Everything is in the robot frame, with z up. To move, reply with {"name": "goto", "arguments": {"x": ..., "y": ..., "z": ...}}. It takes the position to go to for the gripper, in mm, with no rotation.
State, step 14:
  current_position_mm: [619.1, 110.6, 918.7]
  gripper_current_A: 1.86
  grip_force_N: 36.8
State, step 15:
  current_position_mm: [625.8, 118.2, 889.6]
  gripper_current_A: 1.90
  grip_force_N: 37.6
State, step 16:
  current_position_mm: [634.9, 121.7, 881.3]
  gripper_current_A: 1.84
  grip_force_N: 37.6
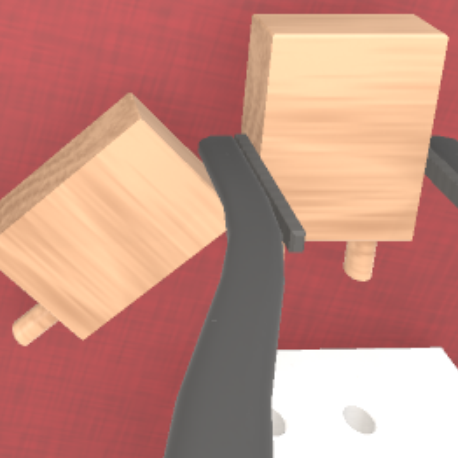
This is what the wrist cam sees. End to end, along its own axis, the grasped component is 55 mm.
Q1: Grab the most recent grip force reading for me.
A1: 37.6 N

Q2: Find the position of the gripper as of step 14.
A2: [619.1, 110.6, 918.7]
